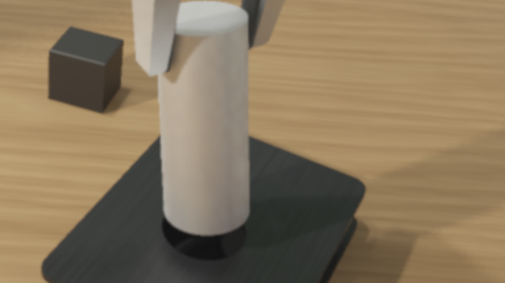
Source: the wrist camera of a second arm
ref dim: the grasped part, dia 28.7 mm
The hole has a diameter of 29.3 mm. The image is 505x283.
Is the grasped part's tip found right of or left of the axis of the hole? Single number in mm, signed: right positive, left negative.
0.0
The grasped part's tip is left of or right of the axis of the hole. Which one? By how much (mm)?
0.0 mm
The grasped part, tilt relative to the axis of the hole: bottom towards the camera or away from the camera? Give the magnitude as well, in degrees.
Towards, 7°
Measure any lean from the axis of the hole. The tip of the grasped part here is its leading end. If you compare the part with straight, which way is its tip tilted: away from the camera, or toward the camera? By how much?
Toward the camera, 7 degrees
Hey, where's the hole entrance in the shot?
(203, 228)
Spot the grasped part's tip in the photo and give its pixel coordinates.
(206, 209)
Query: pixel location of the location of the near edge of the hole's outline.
(199, 259)
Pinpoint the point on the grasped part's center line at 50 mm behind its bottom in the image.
(203, 77)
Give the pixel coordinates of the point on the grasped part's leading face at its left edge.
(164, 206)
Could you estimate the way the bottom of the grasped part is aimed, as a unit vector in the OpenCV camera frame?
[0.06, 0.93, 0.36]
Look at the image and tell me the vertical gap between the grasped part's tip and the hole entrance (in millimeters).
8.8 mm
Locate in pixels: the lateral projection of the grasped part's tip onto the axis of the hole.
(206, 209)
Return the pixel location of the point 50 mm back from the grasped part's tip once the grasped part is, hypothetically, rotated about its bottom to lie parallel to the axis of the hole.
(223, 89)
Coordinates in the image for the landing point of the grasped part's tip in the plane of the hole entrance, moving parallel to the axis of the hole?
(203, 228)
